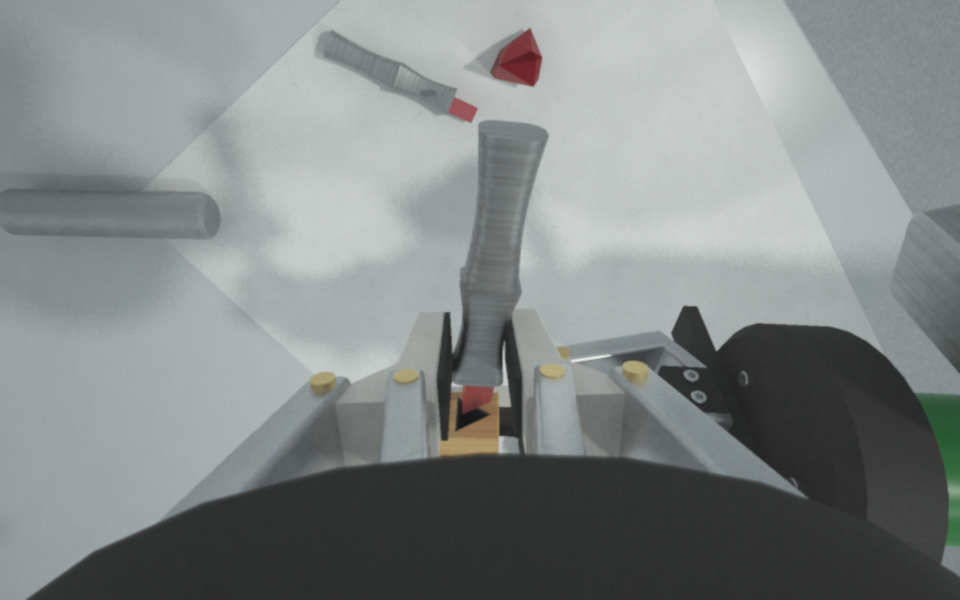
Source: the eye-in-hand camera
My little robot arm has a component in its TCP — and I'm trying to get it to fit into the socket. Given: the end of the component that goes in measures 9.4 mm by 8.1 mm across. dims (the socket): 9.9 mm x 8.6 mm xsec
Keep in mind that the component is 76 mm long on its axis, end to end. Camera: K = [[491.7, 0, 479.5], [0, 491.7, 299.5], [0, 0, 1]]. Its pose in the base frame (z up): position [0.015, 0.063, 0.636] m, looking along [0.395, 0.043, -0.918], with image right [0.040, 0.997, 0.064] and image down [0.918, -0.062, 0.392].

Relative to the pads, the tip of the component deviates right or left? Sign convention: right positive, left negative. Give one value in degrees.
-7.6
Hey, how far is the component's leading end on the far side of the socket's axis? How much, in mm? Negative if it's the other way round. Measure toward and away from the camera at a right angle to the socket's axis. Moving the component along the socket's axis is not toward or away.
+3
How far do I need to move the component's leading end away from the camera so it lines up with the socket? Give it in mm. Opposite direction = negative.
-3
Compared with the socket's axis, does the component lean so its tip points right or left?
Left
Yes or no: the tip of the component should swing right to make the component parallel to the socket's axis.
Yes
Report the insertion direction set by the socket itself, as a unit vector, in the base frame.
[0.94, 0.00, -0.34]
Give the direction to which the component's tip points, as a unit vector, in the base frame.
[0.95, -0.13, -0.27]
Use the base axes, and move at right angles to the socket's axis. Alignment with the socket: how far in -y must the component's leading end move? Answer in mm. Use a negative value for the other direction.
+1
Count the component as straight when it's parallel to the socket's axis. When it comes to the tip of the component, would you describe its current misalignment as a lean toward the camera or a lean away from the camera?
Toward
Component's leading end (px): (471, 401)
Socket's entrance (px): (468, 414)
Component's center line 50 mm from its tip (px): (495, 250)
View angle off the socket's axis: 33.7°
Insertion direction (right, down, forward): [0.02, 0.73, 0.69]
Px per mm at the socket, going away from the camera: 3.1
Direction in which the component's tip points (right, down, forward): [-0.11, 0.78, 0.62]
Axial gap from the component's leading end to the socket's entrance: 2 mm
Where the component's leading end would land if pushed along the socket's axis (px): (472, 405)
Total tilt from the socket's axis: 8.5°
